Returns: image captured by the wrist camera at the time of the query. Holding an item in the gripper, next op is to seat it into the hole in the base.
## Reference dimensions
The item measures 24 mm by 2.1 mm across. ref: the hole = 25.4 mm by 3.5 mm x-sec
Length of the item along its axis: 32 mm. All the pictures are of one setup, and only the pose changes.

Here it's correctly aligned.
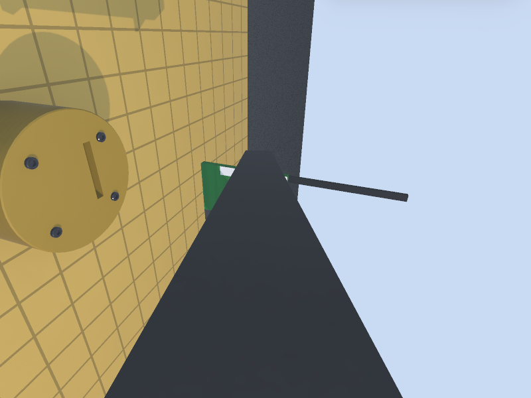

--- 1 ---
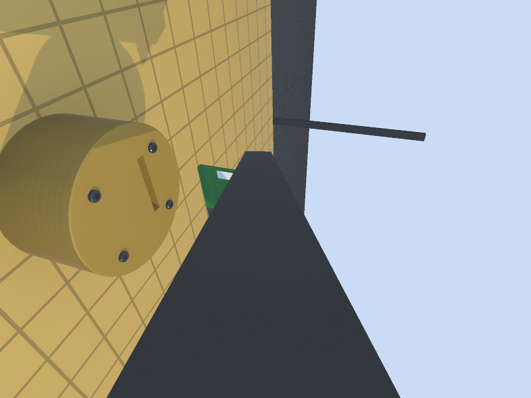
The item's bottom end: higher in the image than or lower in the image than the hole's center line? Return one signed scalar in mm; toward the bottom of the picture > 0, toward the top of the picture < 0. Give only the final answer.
-1.4
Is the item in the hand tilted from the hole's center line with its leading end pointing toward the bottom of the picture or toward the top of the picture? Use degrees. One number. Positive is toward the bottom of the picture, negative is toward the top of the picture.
0
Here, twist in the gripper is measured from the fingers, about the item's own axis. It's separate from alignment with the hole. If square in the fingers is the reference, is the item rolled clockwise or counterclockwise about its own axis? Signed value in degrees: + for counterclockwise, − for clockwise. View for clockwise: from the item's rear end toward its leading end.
13
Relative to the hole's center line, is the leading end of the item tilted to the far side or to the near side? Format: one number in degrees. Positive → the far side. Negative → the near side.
0
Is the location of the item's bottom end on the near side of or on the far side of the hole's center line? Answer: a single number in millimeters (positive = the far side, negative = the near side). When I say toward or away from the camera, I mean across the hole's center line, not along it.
1.5
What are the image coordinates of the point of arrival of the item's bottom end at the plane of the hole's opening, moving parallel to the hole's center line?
(152, 182)

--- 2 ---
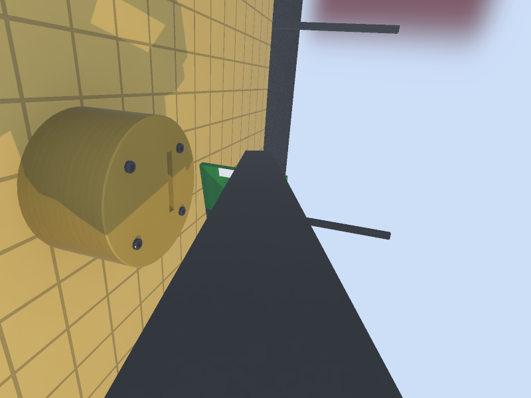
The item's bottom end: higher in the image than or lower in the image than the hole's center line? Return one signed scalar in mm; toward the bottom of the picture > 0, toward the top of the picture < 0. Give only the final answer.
1.4
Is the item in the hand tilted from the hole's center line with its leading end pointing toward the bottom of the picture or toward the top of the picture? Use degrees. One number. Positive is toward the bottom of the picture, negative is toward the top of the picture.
-1
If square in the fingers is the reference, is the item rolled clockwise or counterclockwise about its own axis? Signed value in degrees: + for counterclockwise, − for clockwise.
5
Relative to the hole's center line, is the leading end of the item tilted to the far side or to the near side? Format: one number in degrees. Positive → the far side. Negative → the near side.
2
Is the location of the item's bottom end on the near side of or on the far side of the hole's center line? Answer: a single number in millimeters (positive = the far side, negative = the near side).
-4.8
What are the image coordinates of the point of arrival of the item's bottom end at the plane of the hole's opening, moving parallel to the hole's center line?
(163, 184)

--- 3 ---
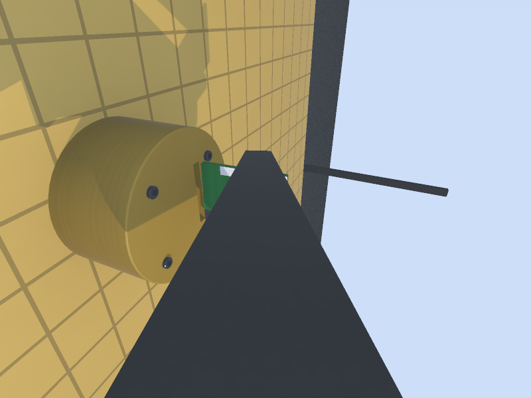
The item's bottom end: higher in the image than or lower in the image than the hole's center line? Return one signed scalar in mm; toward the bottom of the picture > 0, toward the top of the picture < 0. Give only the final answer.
-0.9
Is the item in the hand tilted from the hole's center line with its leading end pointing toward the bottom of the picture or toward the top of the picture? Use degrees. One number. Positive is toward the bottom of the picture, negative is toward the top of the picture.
2
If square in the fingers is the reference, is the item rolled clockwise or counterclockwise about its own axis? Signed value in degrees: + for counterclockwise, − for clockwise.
0
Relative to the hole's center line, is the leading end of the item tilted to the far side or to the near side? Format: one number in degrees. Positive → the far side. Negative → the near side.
-4
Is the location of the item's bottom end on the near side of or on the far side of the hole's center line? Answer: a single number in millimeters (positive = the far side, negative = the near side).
-1.8
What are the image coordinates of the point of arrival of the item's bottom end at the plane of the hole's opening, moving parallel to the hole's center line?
(197, 190)

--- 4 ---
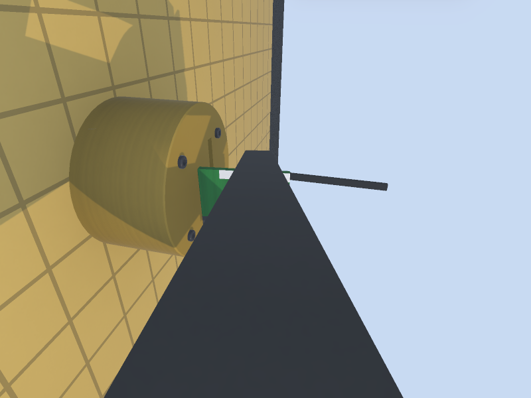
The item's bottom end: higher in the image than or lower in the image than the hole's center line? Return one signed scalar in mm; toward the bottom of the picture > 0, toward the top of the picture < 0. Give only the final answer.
11.4
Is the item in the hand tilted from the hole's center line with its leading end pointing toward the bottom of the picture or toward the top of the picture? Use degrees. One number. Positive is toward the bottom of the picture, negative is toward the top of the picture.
4
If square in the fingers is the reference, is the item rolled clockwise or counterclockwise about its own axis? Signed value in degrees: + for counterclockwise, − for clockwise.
0
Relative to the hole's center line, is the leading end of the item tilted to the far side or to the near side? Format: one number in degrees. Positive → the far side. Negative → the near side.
-6
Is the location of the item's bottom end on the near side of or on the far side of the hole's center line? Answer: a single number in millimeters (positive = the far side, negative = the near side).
-10.9
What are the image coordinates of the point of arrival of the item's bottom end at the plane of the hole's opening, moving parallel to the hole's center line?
(197, 197)

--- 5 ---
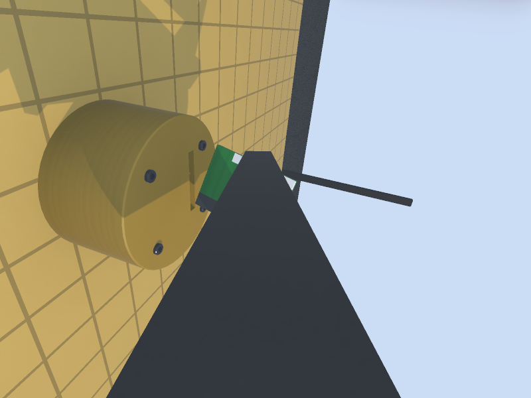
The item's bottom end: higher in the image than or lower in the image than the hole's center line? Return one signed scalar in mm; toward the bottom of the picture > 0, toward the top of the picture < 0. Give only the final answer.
-4.1
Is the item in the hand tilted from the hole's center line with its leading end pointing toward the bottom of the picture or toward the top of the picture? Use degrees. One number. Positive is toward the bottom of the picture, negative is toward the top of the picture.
-12
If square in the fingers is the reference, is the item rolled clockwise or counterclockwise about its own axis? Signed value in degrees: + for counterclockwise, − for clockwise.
-21
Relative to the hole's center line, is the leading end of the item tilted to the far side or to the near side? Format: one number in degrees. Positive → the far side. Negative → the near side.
-2
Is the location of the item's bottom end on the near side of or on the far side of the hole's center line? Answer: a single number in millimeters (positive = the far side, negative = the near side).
-3.2
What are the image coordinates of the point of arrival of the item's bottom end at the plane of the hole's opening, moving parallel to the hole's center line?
(190, 170)

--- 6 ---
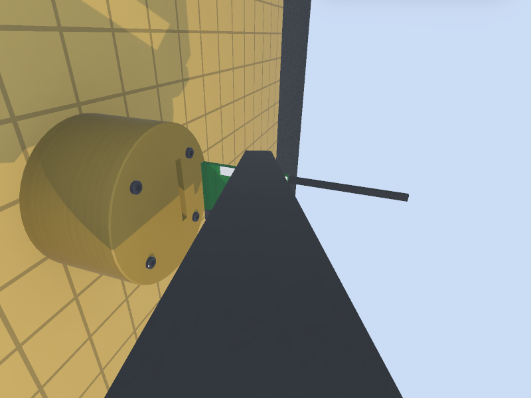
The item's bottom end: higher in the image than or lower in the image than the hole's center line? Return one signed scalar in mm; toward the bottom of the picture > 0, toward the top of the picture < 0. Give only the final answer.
-1.2
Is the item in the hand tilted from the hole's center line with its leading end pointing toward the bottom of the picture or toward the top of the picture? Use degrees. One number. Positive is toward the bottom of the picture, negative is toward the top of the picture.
-1
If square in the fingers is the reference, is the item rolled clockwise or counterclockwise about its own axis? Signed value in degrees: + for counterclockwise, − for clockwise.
0
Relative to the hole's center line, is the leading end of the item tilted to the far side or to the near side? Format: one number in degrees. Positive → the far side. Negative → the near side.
1
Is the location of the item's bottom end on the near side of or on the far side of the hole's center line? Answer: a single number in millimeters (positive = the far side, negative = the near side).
2.0
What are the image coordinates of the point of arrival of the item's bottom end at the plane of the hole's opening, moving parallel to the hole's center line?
(184, 188)
